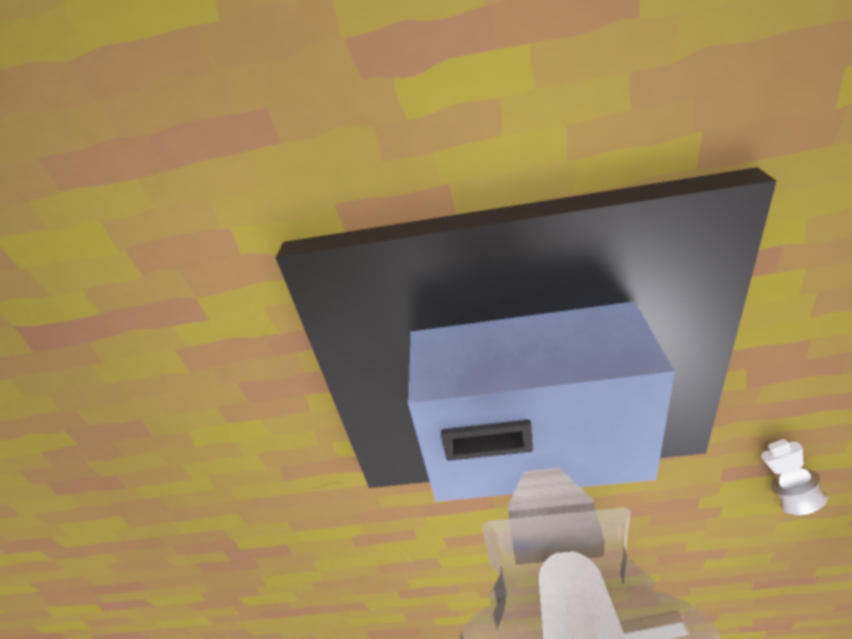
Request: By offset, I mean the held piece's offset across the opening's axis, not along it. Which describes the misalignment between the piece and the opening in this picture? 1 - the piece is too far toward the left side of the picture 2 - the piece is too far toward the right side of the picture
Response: 2

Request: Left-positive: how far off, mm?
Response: -12.1 mm

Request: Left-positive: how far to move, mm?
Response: 12.1 mm
